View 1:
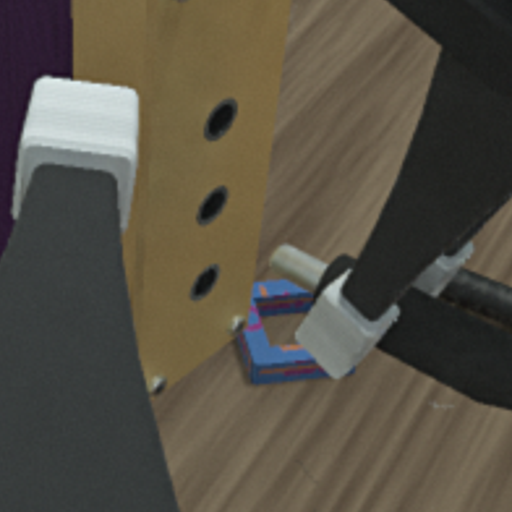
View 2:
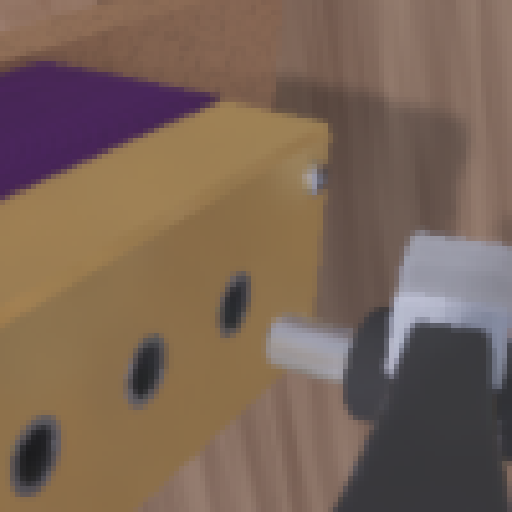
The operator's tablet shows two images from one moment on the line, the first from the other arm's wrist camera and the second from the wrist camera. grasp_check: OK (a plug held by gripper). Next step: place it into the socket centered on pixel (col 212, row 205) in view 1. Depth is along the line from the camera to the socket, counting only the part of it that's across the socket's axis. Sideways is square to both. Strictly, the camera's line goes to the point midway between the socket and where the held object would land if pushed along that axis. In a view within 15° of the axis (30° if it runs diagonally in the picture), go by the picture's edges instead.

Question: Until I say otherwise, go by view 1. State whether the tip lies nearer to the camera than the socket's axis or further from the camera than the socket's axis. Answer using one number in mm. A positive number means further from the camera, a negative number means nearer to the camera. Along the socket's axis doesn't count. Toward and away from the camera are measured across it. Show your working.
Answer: View 1: tip at (276, 256), socket at (212, 205)
View 2: tip at (276, 337), socket at (146, 371)
Let g be the gap along the axis, d the offset away from view 1's camera, and s the offset downward in view 1
s ≈ 0.9 mm
In view 1 it looks 13.6 mm out along the axis: 0.89 g + 0.46 d = 13.6
In view 2 it looks -7.2 mm across the axis (down is positive): -0.96 d + 0.28 s = -7.2
Solving: g = 11.3 mm, d = 7.8 mm
Answer: 7.8
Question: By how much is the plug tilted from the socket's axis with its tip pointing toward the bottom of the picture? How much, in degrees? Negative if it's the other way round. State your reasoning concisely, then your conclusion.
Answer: Tip at (276, 256)
30 mm back along its center line: (438, 339)
If it were straight, that would be at (427, 361)
The difference has a component of 24.1 px toward the top of the picture
At about 6.54 px/mm, that's 24.1 / 6.54 = 3.7 mm
Its rear end leans asin(3.7 / 30) = 7° that way, so its tip points toward the bottom of the picture
Answer: 7
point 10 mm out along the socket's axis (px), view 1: (257, 237)
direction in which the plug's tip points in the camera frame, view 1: [-0.71, -0.34, 0.61]
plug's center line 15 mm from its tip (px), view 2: (408, 373)
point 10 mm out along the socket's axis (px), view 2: (232, 398)
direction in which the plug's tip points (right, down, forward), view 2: [-0.90, -0.20, 0.39]
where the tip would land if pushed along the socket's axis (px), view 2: (180, 309)
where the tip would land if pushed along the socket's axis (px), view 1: (226, 222)
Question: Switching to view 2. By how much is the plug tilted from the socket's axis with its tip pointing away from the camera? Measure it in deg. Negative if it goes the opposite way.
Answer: 7
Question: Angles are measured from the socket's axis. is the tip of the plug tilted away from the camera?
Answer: yes
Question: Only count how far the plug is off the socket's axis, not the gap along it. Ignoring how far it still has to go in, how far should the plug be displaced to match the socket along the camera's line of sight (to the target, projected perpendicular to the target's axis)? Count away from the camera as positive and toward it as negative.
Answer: -3.3 mm
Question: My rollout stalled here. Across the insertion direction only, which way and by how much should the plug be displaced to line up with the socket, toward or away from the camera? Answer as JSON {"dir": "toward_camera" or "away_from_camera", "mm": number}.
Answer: {"dir": "toward_camera", "mm": 3.3}
